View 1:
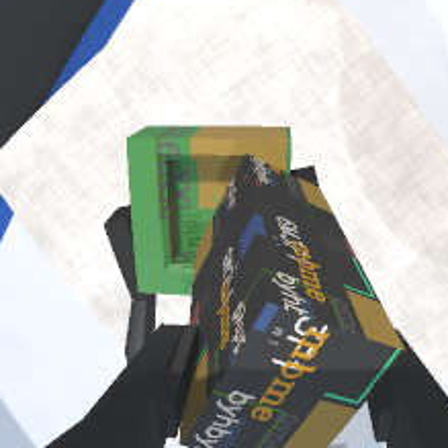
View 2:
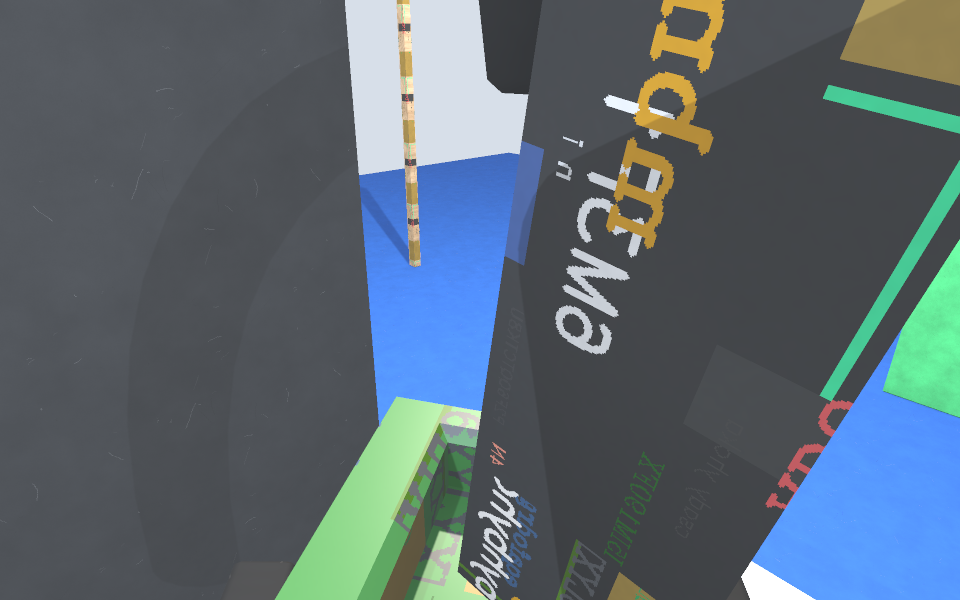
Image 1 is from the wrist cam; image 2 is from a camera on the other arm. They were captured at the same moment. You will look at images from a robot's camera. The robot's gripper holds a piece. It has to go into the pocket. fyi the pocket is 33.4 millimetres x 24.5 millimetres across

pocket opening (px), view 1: (207, 216)
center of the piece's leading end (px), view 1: (257, 219)
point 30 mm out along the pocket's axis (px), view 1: (189, 257)
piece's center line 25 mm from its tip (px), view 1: (263, 259)
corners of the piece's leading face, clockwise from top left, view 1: (244, 152), (319, 187), (268, 278), (196, 249)
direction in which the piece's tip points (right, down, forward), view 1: [-0.09, -0.31, 0.95]
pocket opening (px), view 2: (499, 533)
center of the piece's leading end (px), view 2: (615, 546)
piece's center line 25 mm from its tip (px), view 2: (673, 403)
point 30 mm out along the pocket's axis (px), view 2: (506, 343)
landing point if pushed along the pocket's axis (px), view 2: (613, 556)
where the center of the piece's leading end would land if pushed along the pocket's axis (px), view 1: (257, 217)
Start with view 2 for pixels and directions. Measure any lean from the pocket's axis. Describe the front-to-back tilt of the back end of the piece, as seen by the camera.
Leaning toward the camera
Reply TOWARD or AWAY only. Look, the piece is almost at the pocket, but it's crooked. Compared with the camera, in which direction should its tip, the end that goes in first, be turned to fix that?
TOWARD
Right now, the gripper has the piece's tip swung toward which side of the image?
Left
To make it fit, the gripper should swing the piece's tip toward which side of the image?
Right
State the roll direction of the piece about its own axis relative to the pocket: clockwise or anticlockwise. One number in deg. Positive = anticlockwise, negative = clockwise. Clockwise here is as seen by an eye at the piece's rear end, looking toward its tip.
-26
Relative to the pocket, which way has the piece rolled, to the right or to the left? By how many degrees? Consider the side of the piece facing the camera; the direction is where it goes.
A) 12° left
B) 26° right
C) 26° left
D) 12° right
C
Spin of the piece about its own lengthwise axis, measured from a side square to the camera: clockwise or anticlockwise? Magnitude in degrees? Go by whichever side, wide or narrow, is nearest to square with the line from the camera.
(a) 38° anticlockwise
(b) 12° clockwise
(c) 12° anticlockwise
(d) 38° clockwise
b
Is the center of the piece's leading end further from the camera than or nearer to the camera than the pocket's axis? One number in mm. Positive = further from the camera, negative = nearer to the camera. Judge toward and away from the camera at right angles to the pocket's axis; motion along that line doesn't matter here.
-0.5
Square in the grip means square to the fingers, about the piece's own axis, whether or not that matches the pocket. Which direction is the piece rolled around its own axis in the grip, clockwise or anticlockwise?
clockwise
